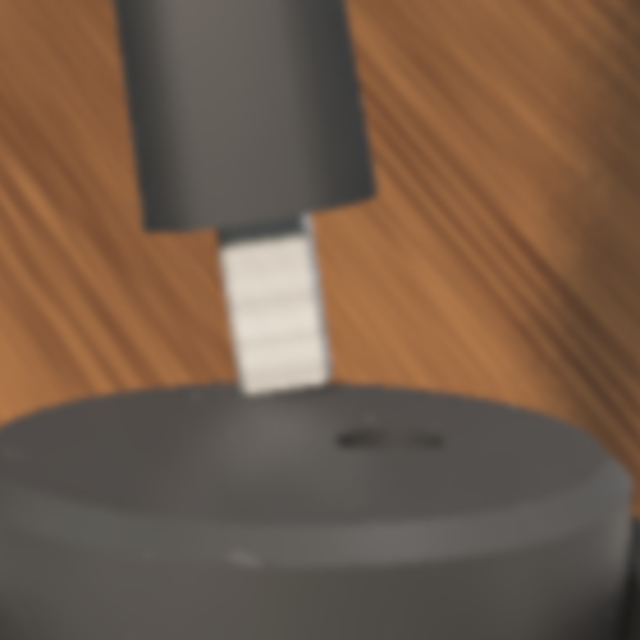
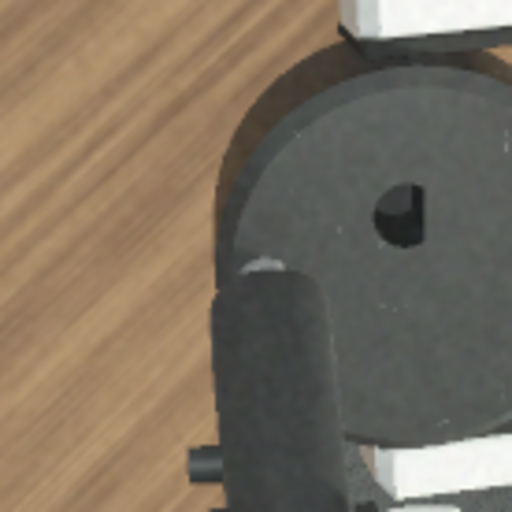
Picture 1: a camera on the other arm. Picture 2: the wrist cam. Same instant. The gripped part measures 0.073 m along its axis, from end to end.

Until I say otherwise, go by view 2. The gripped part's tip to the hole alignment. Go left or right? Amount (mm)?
right, 17 mm

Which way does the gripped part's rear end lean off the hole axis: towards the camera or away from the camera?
away

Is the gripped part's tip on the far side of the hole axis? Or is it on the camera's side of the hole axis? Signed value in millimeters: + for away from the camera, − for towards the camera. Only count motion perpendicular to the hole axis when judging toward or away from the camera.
+4

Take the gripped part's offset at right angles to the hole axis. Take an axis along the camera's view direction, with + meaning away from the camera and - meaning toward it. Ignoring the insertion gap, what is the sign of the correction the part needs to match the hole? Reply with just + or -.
-
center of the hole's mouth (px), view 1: (390, 441)
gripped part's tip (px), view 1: (286, 382)
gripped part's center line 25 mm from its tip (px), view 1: (234, 35)
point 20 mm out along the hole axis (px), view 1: (398, 135)
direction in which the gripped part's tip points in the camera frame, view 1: [0.15, 0.94, 0.30]
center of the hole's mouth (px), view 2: (406, 216)
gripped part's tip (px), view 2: (265, 285)
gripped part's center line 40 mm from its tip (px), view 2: (285, 487)
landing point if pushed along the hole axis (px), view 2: (264, 283)
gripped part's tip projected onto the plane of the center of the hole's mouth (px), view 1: (286, 391)
